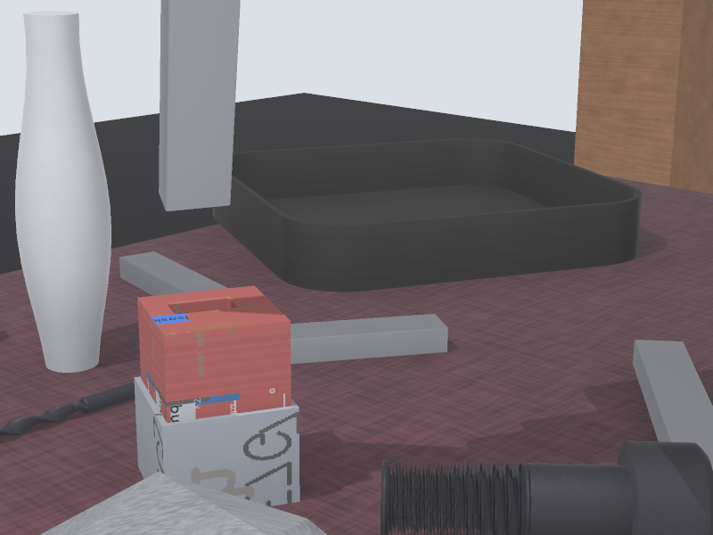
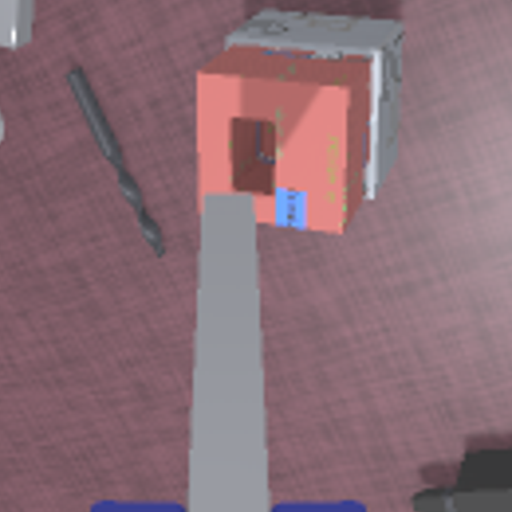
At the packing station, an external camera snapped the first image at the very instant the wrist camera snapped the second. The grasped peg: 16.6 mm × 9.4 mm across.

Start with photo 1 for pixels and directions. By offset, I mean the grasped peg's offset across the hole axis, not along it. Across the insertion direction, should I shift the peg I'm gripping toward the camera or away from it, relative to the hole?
I should shift it away from the camera.
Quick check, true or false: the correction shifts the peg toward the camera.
False
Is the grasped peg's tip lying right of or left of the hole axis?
left
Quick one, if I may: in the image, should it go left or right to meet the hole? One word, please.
right
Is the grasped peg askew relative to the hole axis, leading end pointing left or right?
left
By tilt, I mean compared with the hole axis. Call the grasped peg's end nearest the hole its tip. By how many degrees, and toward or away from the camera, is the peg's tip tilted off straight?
20 degrees, away from the camera.
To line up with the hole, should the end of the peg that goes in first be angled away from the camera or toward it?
toward
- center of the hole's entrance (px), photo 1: [203, 305]
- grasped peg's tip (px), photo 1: [194, 198]
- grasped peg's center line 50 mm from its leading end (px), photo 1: [199, 16]
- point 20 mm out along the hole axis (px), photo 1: [201, 232]
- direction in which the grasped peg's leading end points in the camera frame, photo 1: [-0.10, 0.81, 0.58]
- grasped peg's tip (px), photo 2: [228, 233]
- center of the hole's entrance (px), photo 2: [252, 157]
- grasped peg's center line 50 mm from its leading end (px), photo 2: [228, 396]
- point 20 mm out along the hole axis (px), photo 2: [219, 194]
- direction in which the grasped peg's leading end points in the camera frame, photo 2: [0.00, -0.39, 0.92]
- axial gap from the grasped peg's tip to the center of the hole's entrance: 0.031 m
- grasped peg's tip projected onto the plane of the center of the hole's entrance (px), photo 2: [277, 173]
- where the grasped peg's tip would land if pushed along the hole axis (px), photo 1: [197, 312]
